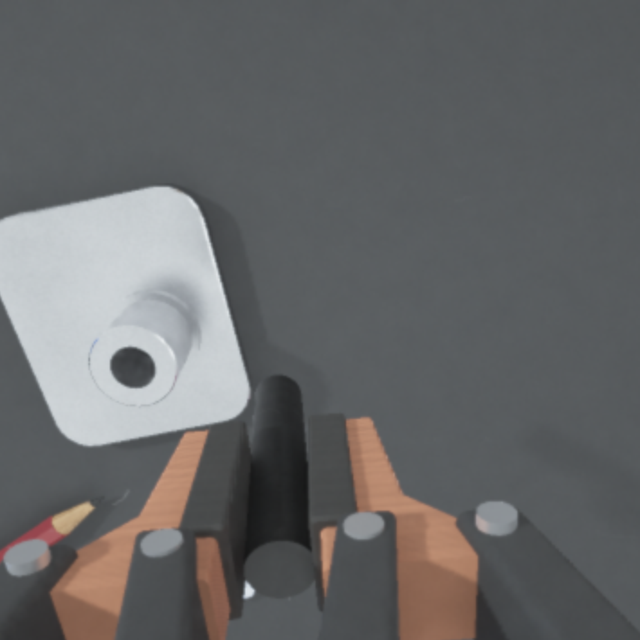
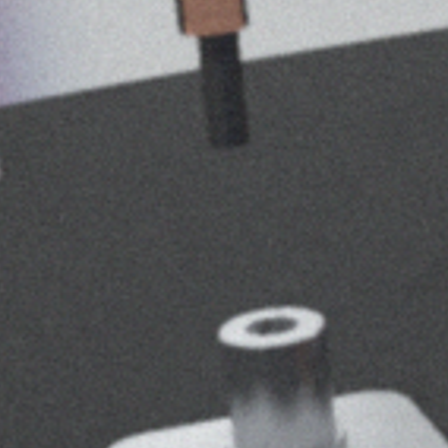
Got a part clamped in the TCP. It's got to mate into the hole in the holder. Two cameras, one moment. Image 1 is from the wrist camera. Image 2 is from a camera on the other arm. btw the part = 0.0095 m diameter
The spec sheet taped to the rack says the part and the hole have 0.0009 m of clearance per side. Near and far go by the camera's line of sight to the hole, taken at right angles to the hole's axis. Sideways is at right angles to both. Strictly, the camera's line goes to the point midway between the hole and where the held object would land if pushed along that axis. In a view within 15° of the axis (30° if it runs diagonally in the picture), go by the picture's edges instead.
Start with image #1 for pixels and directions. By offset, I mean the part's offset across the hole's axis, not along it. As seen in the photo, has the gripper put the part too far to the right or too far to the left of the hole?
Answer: It has put it too far to the right.

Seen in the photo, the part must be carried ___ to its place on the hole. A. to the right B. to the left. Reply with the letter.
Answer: B

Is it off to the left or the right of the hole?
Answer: right

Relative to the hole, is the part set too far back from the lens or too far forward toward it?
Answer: Too far forward toward the lens, 20.2 mm.

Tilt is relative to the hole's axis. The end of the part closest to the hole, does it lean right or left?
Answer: It leans left.
